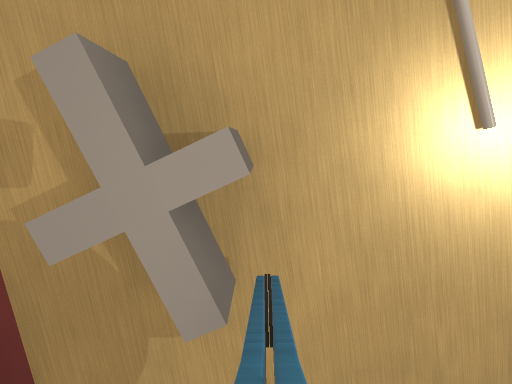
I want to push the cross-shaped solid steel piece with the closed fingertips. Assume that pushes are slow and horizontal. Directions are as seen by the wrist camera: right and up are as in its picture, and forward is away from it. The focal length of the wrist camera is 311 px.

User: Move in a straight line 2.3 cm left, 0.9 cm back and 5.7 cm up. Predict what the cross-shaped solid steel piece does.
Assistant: It slides, and turns counterclockwise by about 30° (seen from above).
